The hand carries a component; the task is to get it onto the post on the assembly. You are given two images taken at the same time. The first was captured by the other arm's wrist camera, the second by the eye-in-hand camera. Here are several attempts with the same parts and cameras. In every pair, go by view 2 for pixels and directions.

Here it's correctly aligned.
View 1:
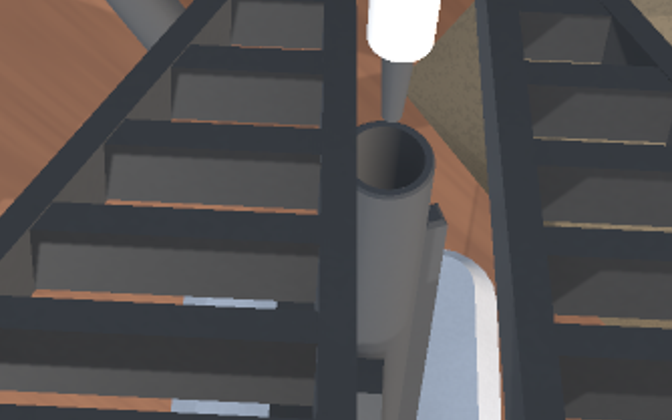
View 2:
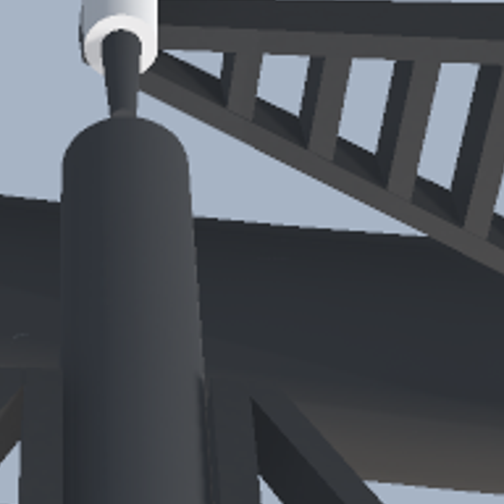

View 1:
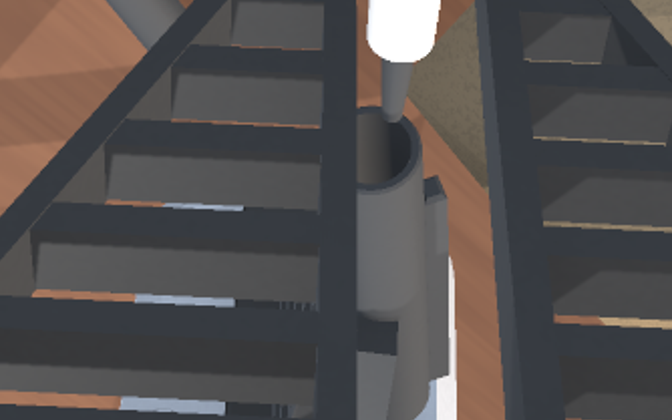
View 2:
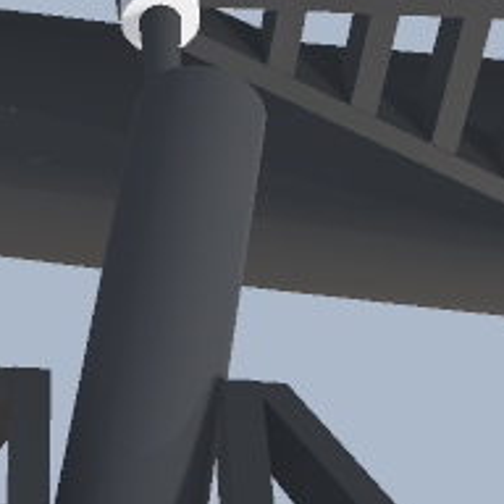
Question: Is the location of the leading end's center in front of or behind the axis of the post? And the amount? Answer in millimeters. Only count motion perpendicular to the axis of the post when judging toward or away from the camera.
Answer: in front, 1.3 mm
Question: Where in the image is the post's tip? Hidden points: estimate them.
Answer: (163, 110)
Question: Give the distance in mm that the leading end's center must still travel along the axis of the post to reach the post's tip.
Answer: 2.0 mm
